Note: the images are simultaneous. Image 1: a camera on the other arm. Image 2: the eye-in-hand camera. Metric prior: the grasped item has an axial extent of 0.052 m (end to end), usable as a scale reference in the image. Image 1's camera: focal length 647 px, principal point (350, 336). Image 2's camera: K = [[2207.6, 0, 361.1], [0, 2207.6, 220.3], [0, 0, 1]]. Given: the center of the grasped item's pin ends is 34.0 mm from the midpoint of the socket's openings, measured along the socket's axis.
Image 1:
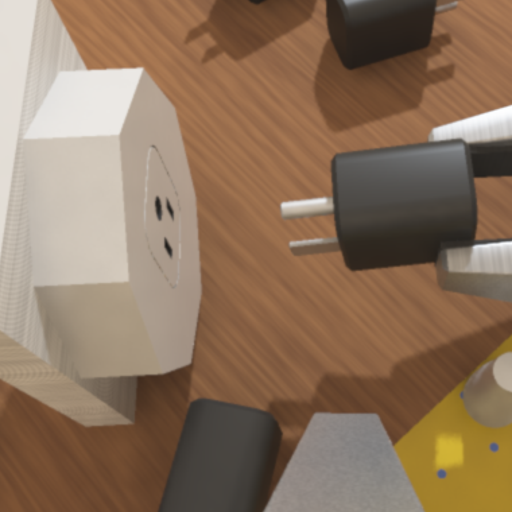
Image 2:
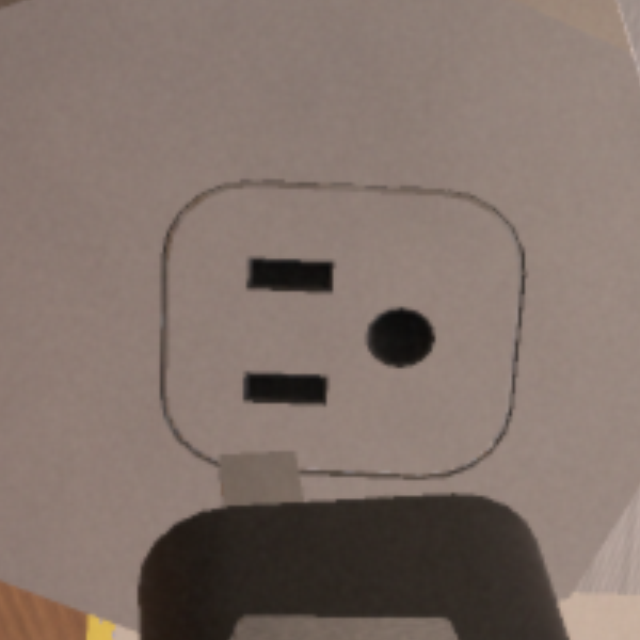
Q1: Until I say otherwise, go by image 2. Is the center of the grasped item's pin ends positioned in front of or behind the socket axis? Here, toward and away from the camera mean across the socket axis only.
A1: in front
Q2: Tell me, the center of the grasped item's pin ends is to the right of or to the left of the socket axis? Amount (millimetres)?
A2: 1.6 mm left
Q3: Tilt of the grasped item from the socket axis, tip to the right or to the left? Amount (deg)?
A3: 7° left
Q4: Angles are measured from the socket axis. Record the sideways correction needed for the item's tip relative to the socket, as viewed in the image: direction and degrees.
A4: Right, 7°
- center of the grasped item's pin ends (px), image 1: (286, 221)
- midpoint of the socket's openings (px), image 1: (164, 219)
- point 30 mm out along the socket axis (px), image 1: (271, 214)
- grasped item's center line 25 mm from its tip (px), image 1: (374, 211)
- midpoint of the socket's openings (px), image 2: (340, 335)
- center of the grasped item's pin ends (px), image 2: (318, 518)
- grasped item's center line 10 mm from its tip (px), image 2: (331, 590)
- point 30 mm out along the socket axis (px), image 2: (337, 508)
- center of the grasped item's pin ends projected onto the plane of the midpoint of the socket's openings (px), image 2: (324, 320)
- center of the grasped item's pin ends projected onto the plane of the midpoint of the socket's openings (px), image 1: (165, 227)
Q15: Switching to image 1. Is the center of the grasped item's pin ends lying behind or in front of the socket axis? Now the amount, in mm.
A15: 0.6 mm behind
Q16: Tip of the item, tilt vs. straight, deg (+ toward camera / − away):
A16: -6°
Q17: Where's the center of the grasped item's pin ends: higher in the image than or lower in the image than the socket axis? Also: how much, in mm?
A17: 2.2 mm lower
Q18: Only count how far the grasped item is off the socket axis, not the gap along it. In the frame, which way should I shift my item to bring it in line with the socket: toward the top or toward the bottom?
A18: top
